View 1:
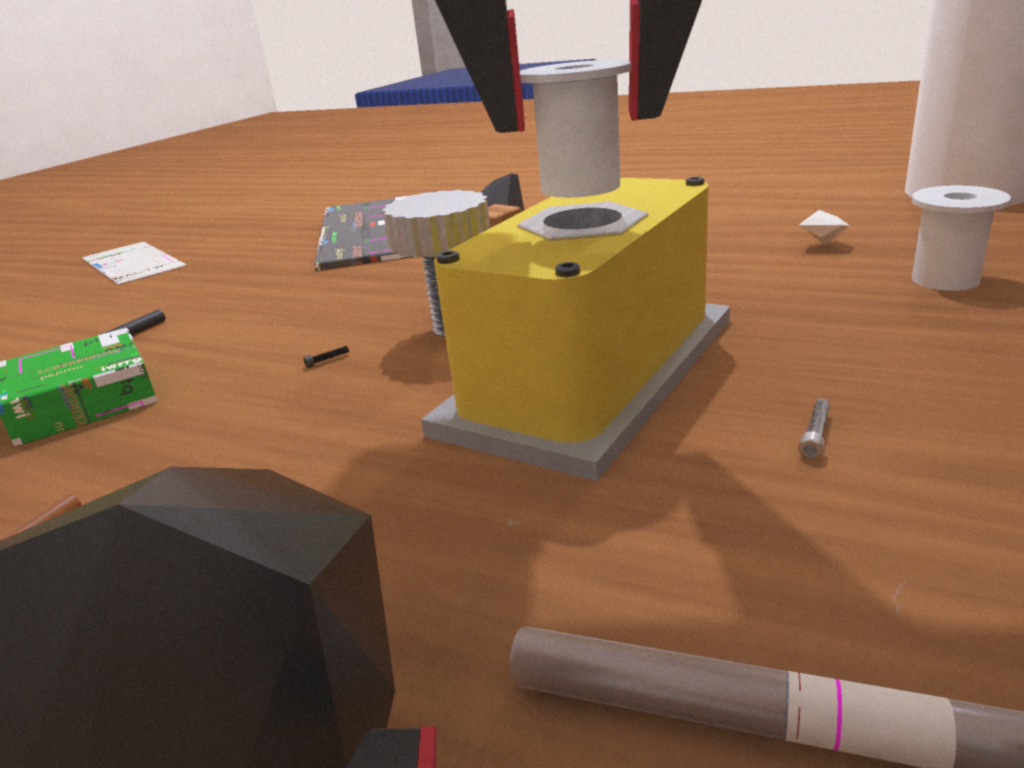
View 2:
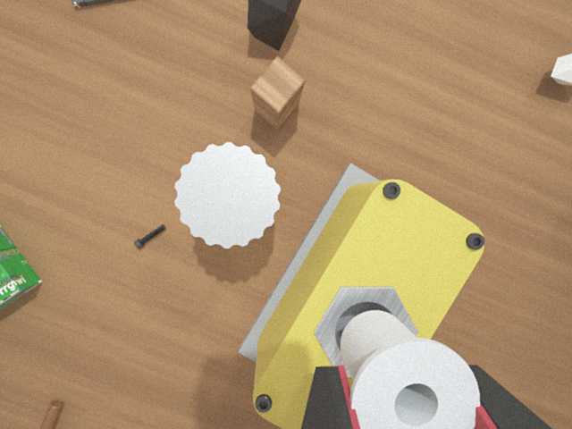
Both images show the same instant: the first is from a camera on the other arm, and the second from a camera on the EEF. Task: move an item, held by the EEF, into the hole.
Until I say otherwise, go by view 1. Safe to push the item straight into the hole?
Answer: Yes. It's lined up and straight, so guide it straight in.
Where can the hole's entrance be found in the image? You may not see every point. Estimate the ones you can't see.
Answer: (582, 218)
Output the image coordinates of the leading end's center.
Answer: (580, 187)
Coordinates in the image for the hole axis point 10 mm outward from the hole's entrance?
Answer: (580, 184)
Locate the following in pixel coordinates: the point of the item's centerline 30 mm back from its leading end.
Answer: (574, 78)
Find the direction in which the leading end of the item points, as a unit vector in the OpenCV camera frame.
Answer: [0.10, 0.89, 0.46]
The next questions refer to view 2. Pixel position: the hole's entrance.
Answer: (366, 333)
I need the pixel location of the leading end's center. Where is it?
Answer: (374, 344)
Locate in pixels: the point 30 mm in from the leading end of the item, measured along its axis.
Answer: (411, 397)
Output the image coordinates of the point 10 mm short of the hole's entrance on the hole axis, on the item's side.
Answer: (375, 345)
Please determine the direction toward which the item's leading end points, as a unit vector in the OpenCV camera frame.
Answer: [-0.04, -0.06, 1.00]
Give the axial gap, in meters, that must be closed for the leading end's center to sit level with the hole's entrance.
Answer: 0.0090 m
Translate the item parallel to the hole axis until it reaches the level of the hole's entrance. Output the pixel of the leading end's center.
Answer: (366, 332)
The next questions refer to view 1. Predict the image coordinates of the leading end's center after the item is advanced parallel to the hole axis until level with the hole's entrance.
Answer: (582, 217)
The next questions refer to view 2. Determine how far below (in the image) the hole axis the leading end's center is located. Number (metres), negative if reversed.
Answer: 0.0000
